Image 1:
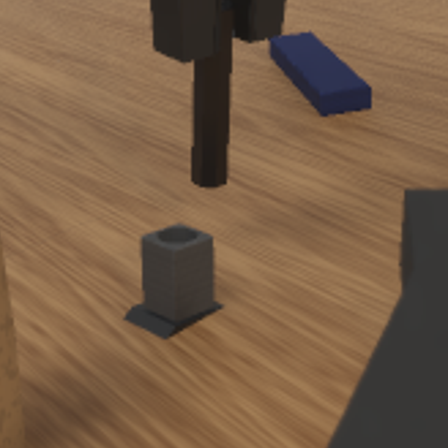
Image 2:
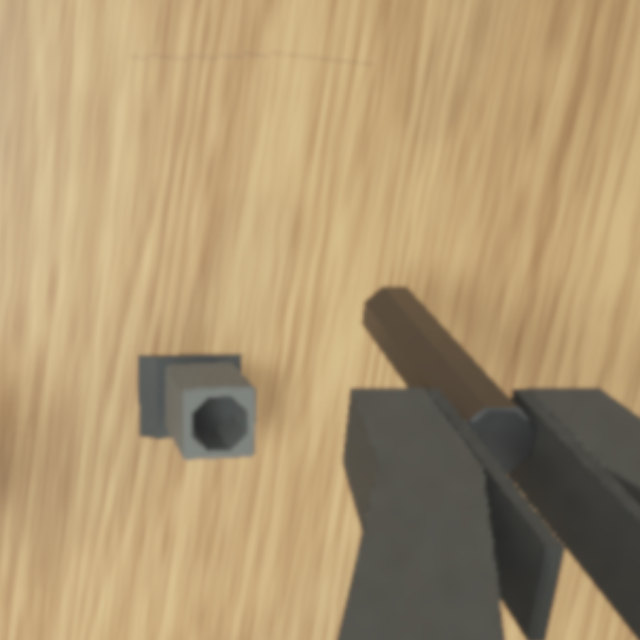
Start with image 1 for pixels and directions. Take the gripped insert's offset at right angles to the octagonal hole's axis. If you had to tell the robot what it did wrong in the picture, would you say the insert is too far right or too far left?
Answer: I'd say it's too far right.
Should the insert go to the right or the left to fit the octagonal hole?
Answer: It should go to the left.
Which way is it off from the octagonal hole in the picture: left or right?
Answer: Right
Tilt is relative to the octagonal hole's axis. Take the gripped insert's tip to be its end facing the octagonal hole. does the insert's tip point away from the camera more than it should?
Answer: yes
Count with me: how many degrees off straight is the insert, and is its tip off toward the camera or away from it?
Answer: 10 degrees, away from the camera.
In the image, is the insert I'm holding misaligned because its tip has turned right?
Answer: No
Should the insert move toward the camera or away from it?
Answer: toward
